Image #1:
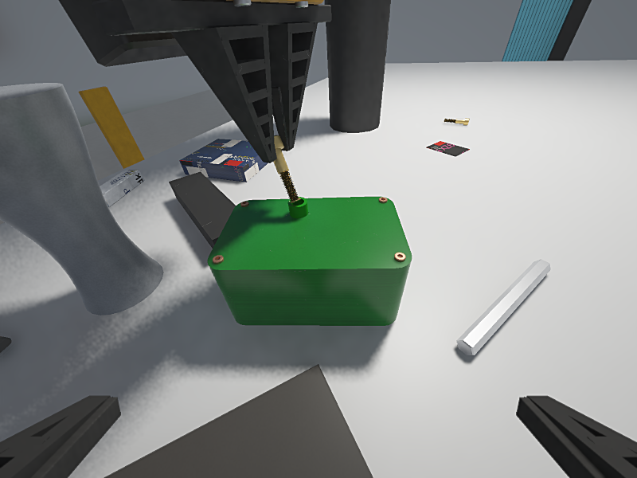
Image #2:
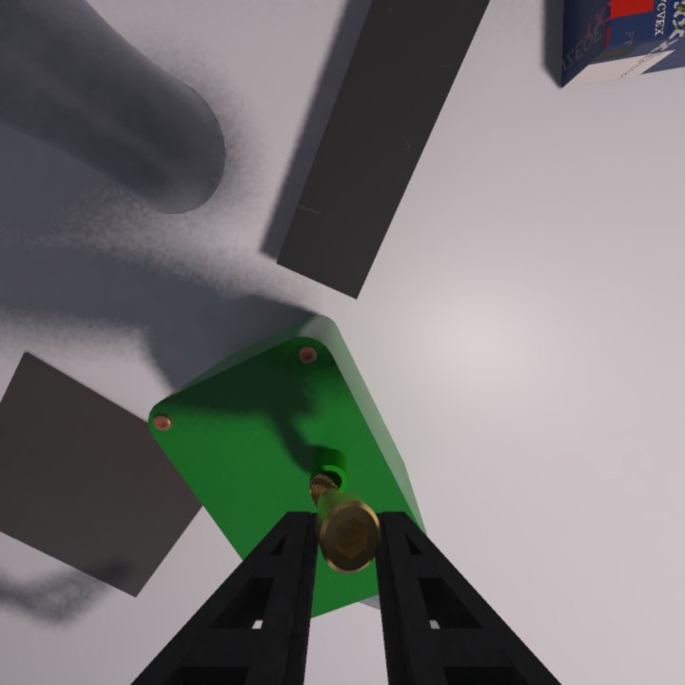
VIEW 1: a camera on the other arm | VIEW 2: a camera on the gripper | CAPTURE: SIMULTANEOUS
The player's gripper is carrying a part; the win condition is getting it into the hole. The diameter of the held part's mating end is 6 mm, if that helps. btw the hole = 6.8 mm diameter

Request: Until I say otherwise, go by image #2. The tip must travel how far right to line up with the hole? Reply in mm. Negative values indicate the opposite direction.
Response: 2.0
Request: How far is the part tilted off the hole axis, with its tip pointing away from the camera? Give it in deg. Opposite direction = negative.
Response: 30
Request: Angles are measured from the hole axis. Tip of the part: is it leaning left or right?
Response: Left.
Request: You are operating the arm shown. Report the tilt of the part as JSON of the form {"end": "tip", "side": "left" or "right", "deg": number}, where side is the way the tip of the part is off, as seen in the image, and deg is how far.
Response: {"end": "tip", "side": "left", "deg": 10}
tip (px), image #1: x=295, y=201
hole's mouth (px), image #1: x=297, y=201
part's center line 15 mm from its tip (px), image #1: x=283, y=172
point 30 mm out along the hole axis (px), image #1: x=290, y=142
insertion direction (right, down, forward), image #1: [0.06, 0.76, 0.65]
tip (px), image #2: x=320, y=486
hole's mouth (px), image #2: x=328, y=481
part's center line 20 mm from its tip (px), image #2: x=336, y=511
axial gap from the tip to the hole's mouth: 1.6 mm
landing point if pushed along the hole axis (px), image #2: x=321, y=482
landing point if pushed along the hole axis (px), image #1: x=295, y=203
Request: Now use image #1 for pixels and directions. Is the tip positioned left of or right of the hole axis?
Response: left
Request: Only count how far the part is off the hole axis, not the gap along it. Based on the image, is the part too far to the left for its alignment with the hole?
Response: Yes
